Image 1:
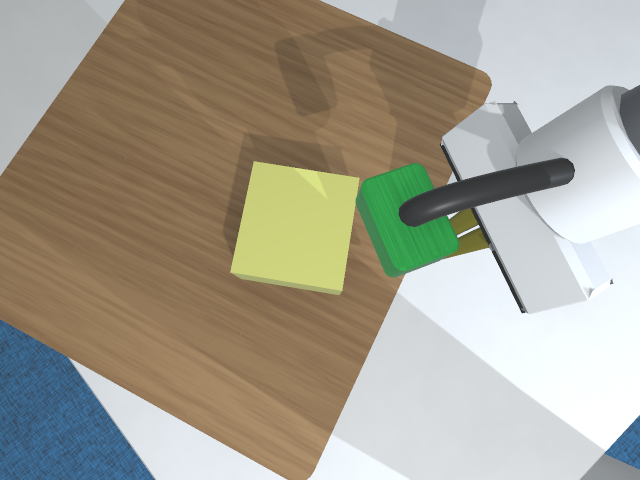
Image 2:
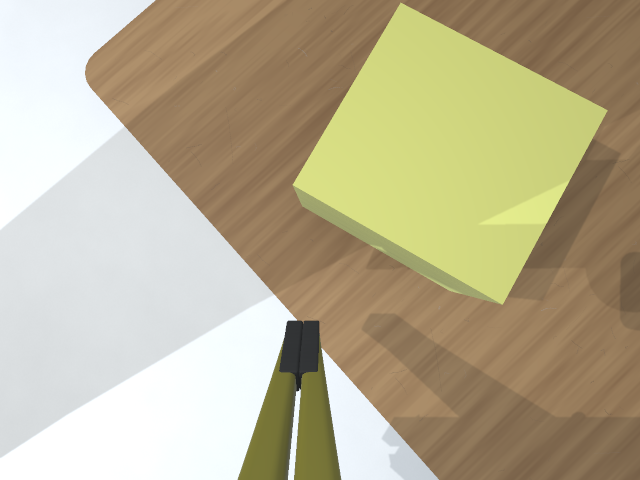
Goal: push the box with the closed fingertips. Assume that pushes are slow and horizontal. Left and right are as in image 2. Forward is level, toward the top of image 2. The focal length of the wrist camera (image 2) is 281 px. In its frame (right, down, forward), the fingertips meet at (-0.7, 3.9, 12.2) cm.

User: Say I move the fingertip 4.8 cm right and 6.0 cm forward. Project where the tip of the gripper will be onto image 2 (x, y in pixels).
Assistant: (412, 192)

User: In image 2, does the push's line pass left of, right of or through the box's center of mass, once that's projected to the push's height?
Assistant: Through it

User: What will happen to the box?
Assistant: It slides along with almost no turn.

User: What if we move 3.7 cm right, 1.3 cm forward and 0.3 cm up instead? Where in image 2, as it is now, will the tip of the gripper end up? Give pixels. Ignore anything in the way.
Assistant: (391, 301)

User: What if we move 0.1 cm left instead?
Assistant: (300, 329)

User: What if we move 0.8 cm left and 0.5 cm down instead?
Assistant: (287, 326)

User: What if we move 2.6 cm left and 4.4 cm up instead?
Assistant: (197, 369)

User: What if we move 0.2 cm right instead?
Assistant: (309, 329)
